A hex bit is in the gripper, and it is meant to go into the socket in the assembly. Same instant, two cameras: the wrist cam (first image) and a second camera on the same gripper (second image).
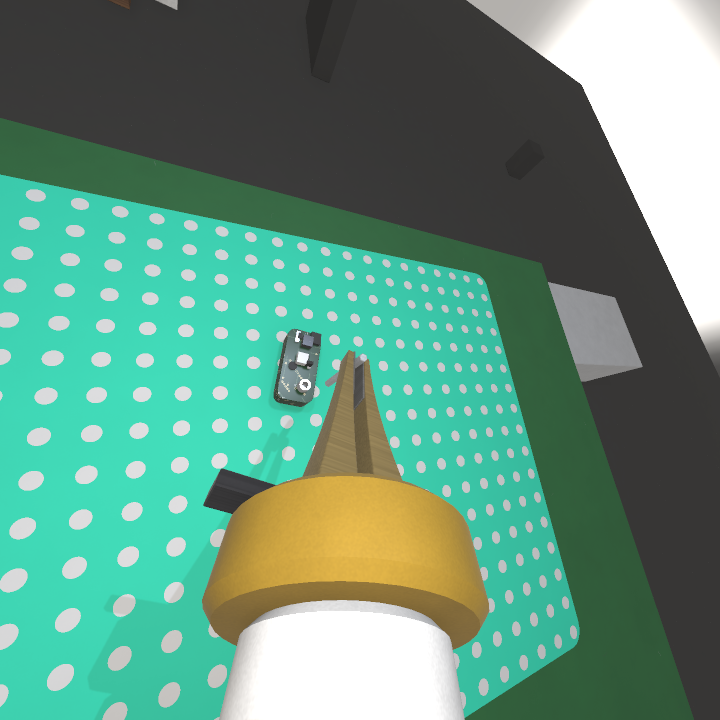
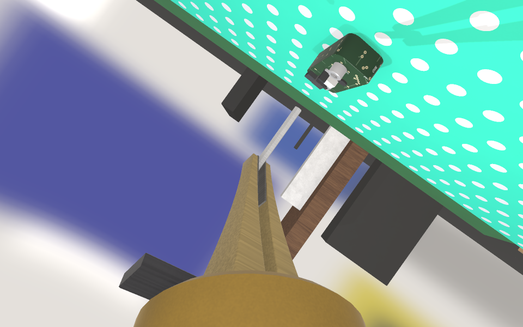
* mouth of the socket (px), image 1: [305, 384]
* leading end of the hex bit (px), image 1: [327, 383]
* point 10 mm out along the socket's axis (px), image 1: [308, 381]
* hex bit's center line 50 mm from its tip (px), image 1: [356, 362]
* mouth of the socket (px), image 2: [334, 76]
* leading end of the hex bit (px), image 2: [298, 108]
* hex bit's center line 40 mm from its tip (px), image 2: [263, 157]
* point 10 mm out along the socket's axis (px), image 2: [325, 87]
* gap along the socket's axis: 34.2 mm
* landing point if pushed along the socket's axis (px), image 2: [328, 66]
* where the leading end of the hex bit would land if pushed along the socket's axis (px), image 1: [313, 394]

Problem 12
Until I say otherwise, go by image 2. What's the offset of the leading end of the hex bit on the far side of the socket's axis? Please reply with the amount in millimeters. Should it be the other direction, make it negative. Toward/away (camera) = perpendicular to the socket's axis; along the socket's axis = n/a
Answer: -8.2

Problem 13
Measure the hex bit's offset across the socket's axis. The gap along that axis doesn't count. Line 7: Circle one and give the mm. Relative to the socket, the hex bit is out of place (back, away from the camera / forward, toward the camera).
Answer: Forward, toward the camera, 8.2 mm

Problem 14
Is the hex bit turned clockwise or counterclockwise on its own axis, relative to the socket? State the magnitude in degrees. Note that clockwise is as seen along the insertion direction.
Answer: Hard to tell from this view: somewhere between 43 degrees clockwise and 6 degrees clockwise. I'd look again from closer, or from another side.

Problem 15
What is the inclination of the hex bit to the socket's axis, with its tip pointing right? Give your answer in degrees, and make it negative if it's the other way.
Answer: 0

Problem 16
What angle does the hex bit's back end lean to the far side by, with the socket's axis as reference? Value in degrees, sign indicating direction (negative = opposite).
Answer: 0
